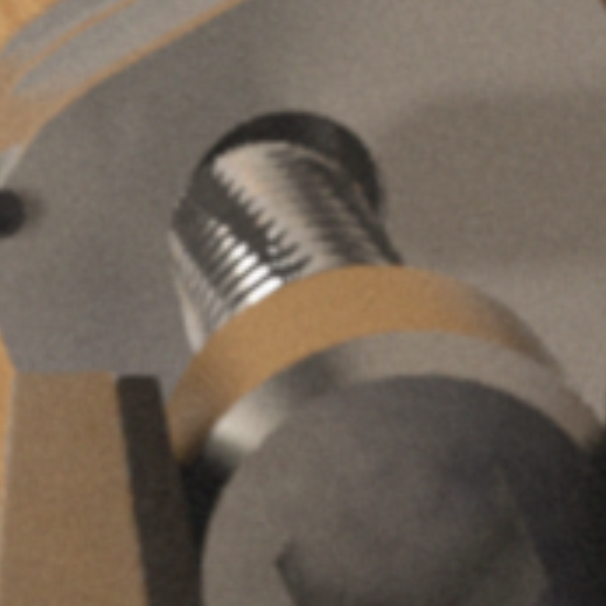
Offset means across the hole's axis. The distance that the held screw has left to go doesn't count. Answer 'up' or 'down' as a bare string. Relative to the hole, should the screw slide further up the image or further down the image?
down

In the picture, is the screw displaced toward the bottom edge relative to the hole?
No

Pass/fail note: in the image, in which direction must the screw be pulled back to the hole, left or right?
Right

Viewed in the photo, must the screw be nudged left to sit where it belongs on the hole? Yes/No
No

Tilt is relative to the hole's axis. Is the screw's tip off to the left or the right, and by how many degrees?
The right, 5°

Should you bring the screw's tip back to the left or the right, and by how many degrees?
The left, 5°
